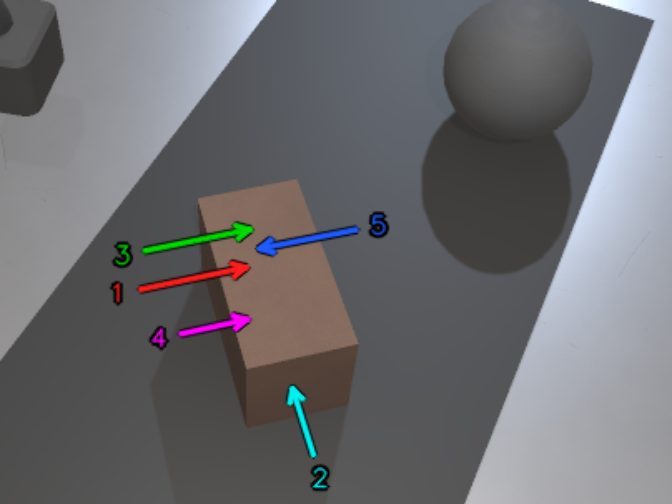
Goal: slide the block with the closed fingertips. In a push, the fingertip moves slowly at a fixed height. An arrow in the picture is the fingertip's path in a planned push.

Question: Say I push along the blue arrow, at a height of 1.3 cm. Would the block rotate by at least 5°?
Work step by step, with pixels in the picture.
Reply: The push goes from [356, 229] to [259, 248].
In the picture, it goes mostly left.
The center of mass is at [272, 300]. Projected to the push's height, it's at [271, 315].
The push's line passes above the center of mass.
Pushing left, above the center of mass, turns it counterclockwise.
Answer: Yes.
